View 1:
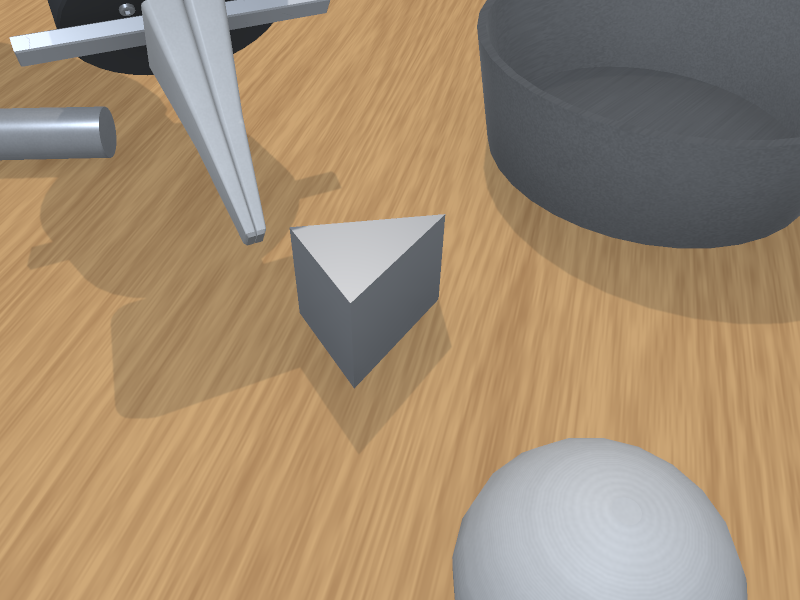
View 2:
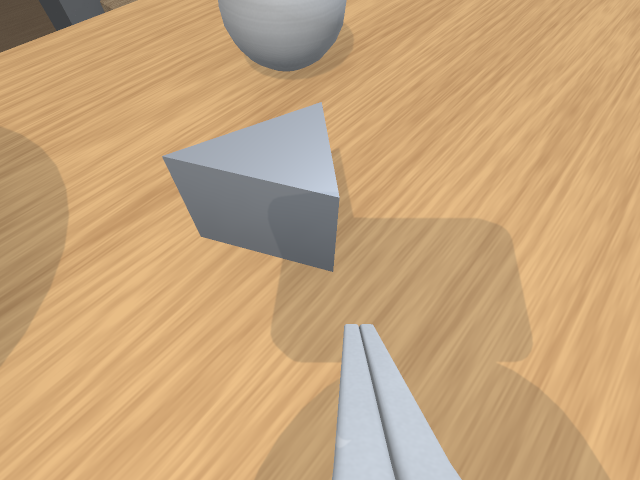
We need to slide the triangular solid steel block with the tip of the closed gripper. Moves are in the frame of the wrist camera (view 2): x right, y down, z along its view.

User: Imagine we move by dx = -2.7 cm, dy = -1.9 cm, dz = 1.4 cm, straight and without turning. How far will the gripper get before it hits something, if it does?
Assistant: All the way

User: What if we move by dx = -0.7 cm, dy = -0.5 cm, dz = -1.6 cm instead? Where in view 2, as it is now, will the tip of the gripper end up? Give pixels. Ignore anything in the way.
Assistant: [332, 338]

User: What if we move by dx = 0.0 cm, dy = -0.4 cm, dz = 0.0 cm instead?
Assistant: [357, 326]
